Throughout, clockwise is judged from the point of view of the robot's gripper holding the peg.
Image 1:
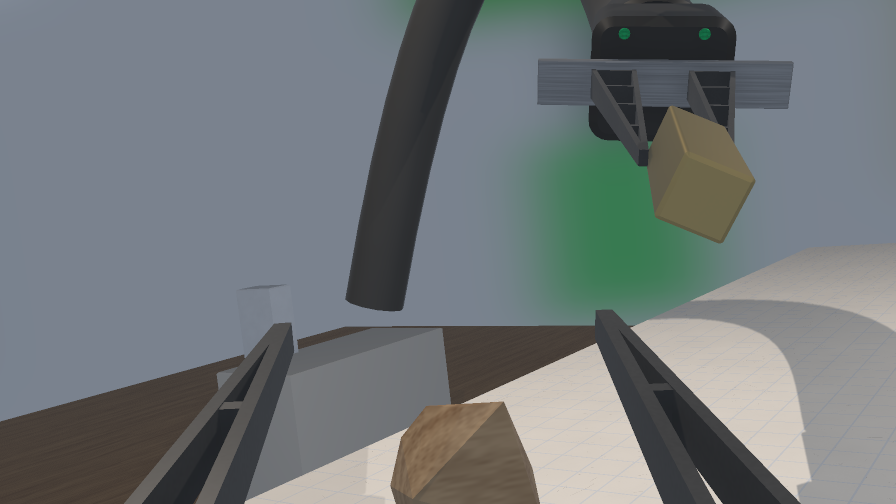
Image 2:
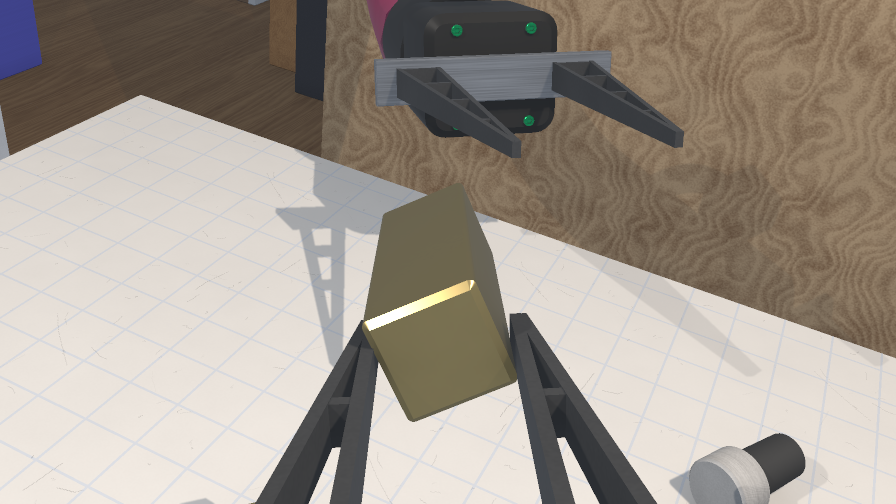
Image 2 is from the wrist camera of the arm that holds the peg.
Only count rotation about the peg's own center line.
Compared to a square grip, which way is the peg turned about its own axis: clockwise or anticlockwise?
Anticlockwise
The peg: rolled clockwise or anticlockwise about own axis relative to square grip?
Anticlockwise
